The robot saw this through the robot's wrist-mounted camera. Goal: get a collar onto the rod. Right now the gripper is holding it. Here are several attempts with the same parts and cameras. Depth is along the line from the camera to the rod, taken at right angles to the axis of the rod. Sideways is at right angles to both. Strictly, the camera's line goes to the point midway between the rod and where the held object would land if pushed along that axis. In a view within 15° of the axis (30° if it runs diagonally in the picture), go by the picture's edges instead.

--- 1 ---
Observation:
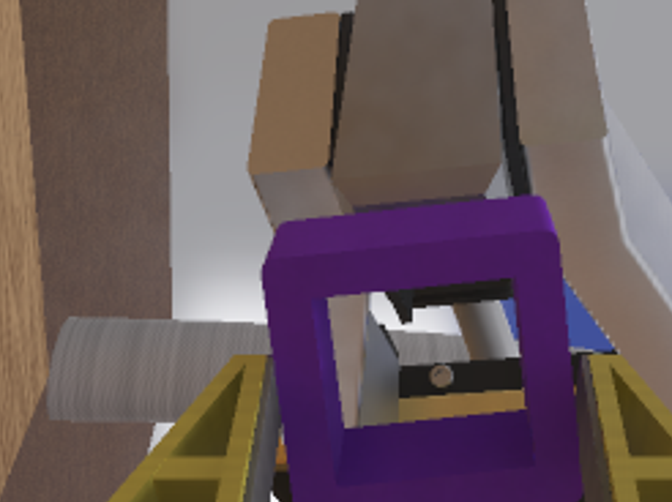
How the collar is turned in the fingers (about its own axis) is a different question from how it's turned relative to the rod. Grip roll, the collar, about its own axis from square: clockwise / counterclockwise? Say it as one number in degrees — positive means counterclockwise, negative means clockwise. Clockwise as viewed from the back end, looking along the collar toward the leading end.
6
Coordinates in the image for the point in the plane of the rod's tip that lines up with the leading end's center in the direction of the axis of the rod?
(426, 274)

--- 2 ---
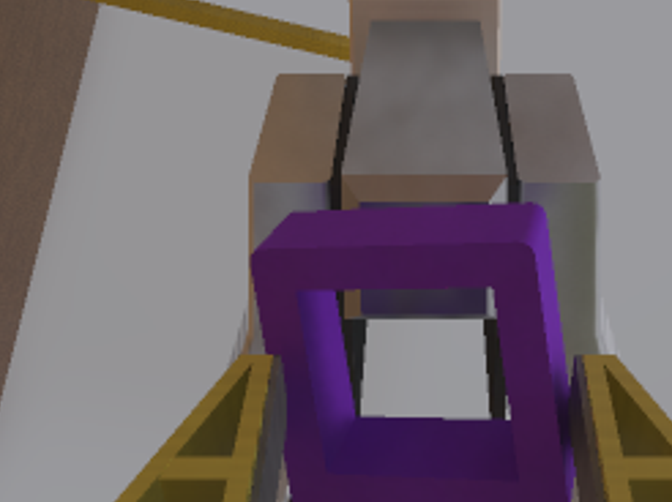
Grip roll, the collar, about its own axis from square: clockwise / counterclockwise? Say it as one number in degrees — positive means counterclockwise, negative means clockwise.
8
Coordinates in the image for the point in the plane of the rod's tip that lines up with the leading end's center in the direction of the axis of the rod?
(428, 299)

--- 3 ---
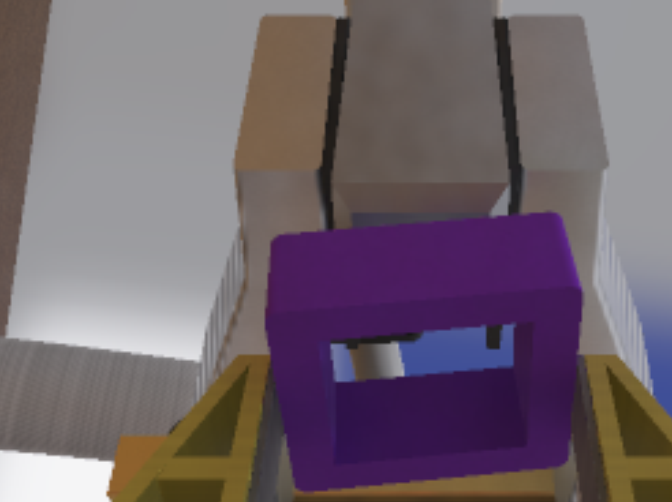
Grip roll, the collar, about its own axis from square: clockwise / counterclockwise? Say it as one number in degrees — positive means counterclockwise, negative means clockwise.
2
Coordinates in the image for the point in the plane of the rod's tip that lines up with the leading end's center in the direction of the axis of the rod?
(422, 284)

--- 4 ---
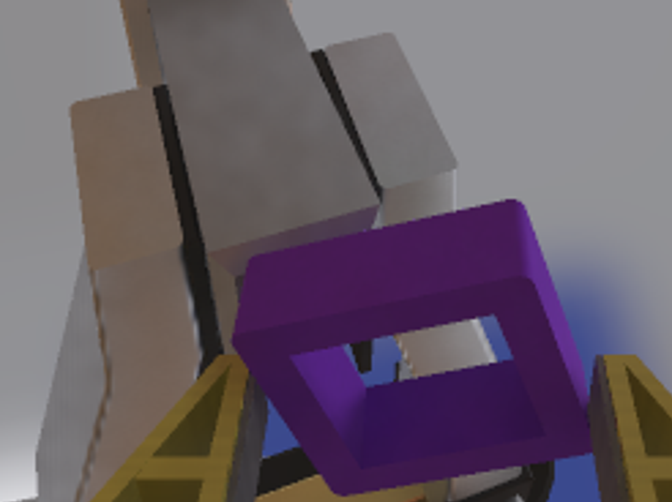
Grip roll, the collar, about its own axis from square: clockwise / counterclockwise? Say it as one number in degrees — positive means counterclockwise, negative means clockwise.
17
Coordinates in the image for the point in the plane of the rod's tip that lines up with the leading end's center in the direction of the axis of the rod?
(402, 272)

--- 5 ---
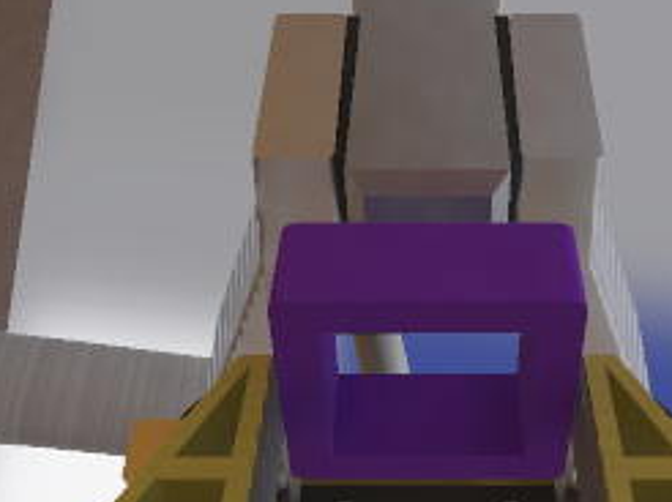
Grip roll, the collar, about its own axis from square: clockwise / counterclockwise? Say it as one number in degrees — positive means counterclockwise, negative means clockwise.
0
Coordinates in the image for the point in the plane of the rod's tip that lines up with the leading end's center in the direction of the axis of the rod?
(427, 241)

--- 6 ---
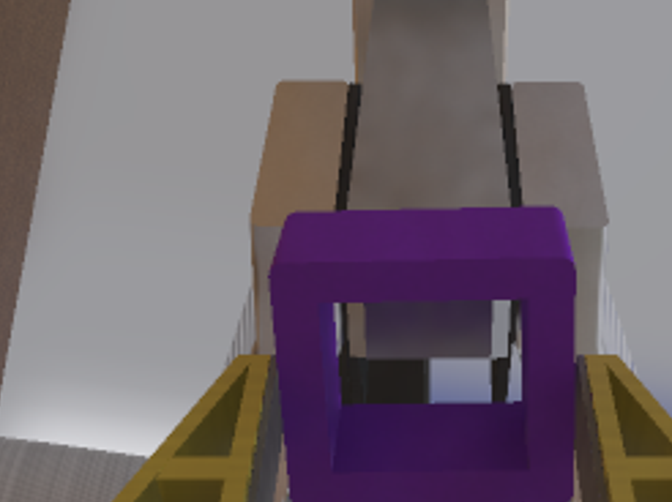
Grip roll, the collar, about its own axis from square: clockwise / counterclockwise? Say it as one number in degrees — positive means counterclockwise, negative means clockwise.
2
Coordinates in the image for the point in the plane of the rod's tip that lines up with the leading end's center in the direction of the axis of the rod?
(428, 300)

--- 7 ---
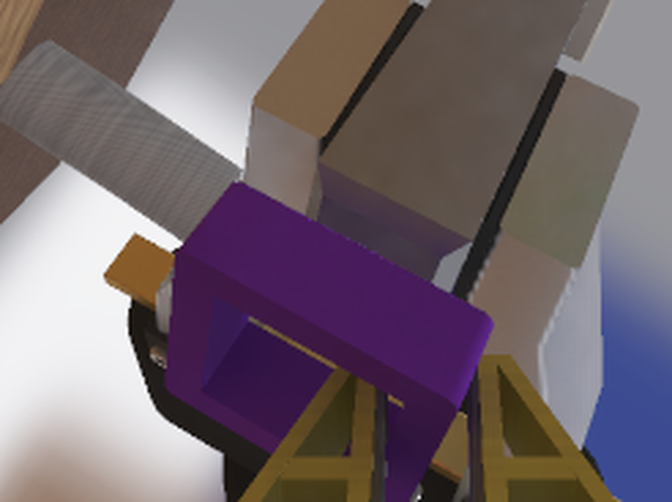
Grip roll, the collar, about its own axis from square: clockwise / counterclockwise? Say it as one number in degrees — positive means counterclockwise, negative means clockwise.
-14
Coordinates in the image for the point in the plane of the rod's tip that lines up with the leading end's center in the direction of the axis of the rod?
(369, 264)

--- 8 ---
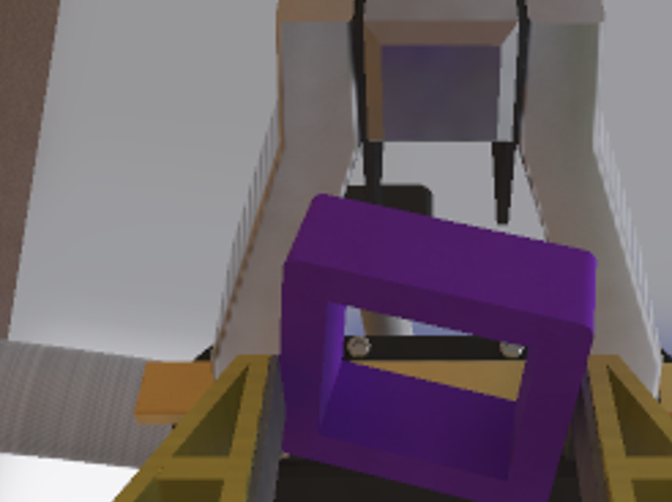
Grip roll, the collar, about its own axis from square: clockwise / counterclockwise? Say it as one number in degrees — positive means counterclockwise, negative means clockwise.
-6
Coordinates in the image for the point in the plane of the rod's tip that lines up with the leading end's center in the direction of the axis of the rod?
(436, 166)
